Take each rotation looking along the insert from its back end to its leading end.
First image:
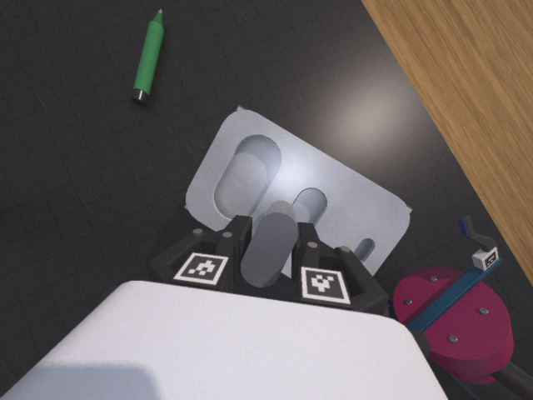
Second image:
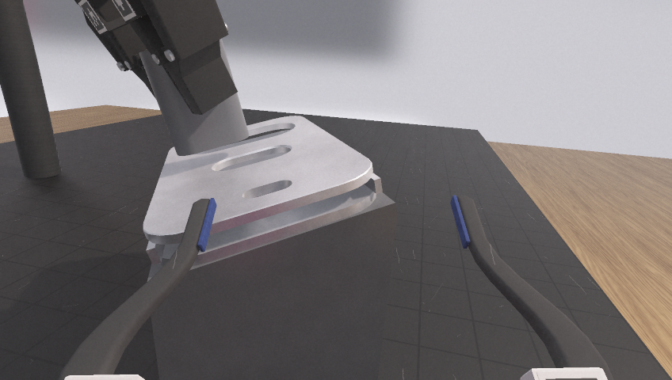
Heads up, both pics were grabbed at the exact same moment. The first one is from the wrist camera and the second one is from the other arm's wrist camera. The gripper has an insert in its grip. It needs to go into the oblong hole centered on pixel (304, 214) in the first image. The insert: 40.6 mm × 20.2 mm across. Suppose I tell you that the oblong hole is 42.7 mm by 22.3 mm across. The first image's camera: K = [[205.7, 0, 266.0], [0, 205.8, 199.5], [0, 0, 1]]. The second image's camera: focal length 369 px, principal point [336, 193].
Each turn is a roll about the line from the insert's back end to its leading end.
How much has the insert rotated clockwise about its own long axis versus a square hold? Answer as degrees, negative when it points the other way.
+19.6
